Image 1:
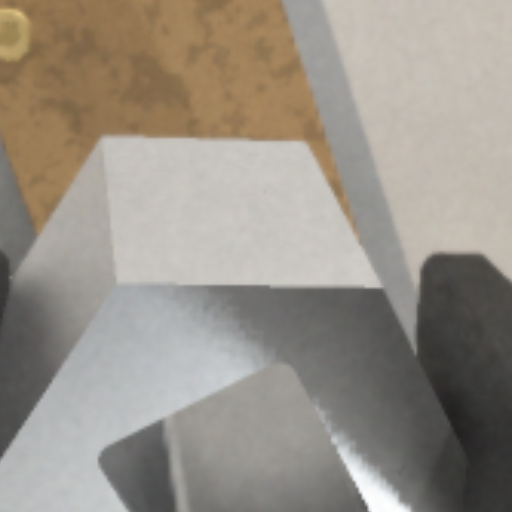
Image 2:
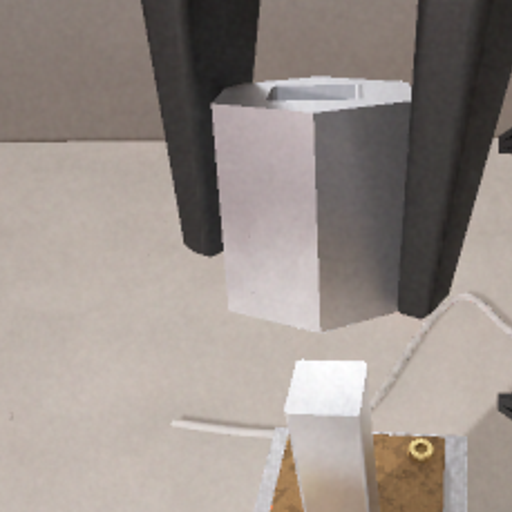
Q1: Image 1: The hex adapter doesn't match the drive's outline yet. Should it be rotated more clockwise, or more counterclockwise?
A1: It should be rotated more clockwise.
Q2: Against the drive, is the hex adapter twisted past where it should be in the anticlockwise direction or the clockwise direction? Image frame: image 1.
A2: anticlockwise
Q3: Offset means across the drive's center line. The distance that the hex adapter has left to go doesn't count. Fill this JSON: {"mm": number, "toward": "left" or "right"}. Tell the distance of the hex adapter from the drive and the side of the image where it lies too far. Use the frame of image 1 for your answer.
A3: {"mm": 1, "toward": "left"}
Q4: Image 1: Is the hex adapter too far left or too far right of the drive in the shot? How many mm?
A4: Left, 1 mm
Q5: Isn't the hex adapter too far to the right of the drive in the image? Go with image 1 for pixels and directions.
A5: No
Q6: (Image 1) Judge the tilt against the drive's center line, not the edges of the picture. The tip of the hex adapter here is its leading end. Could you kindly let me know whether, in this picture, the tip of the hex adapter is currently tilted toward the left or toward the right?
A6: The tip is tilted toward the left.
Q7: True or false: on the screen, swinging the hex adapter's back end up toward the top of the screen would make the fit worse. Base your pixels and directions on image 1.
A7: False
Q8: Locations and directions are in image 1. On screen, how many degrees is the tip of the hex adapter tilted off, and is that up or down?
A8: 15.0°, up
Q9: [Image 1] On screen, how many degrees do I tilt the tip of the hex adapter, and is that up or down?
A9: 15.0°, down
